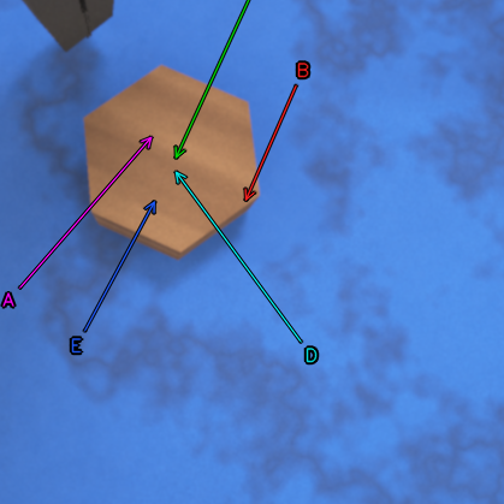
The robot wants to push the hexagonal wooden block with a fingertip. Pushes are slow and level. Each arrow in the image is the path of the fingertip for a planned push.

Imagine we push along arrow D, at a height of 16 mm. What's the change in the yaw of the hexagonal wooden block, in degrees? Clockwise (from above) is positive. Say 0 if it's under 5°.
0
